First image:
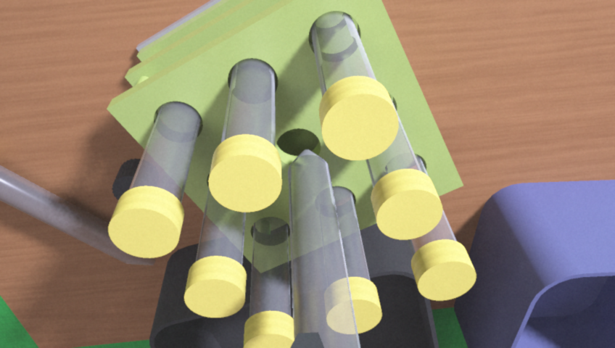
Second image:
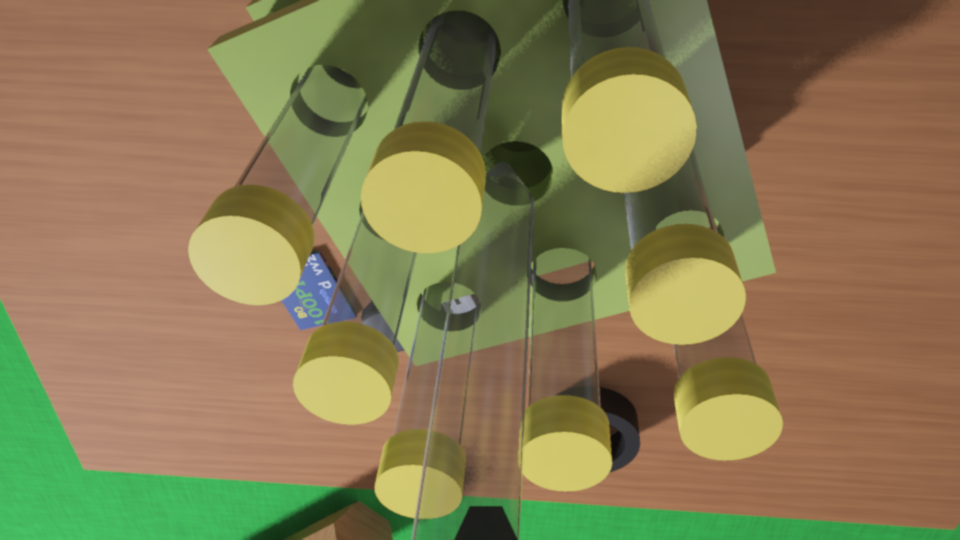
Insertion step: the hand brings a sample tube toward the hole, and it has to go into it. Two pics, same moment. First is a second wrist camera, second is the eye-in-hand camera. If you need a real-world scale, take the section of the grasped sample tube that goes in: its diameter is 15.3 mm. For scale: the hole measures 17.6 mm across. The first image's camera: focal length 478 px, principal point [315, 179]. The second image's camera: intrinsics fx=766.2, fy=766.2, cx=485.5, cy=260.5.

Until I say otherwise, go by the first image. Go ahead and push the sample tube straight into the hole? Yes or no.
No. Tilt the sample tube's tail end 4 deg away from the camera, pivoting on its leading end. Shift the sample tube 3.1 mm left and 2.1 mm toward the camera. Then slide it straight in.
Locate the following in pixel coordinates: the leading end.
[306, 153]
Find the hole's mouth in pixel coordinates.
[298, 147]
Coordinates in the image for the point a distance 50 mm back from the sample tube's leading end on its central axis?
[315, 236]
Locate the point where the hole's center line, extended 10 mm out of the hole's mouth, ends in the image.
[299, 162]
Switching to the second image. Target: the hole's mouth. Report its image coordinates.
[515, 174]
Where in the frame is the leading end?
[502, 168]
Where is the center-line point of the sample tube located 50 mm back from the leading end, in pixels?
[487, 325]
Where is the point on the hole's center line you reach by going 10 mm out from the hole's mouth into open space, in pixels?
[514, 197]
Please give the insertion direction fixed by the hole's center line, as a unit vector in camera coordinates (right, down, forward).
[0.07, -0.61, 0.79]
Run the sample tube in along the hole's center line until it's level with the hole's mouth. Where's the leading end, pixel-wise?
[503, 165]
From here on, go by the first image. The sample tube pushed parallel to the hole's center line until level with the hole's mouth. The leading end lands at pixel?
[306, 151]
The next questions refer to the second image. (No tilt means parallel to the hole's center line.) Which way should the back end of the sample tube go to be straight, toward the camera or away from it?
Toward the camera, by 4°.
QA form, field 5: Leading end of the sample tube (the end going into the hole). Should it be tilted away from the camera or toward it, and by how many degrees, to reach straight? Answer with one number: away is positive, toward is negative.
4°
